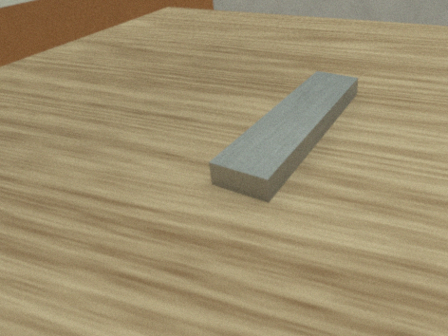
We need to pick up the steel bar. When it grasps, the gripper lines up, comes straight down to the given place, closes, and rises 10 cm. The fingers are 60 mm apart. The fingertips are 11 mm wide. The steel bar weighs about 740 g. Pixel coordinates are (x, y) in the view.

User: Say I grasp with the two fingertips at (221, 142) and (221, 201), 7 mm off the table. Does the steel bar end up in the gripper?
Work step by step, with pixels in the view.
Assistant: Way in: clear.
The fingers overlap it by 9 mm from their tips.
They meet a corner or a slope.
That's too steep for friction to hold.
Answer: No.
